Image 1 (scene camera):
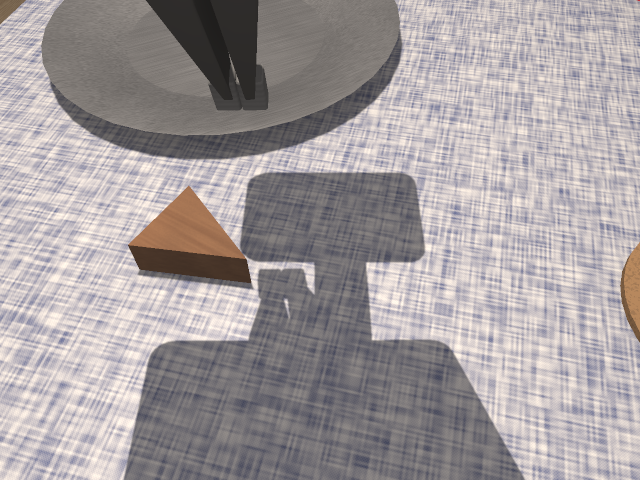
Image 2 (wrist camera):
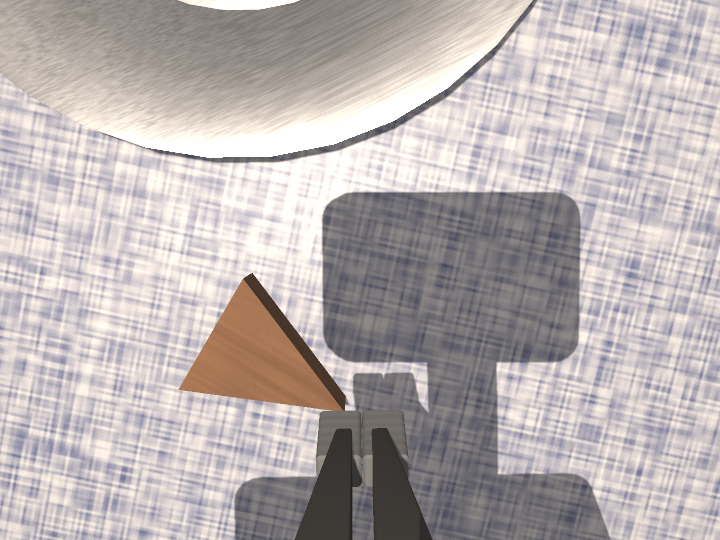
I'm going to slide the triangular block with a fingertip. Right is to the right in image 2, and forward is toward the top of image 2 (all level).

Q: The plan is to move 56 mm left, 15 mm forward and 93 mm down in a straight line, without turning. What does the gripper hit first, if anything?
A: The triangular block
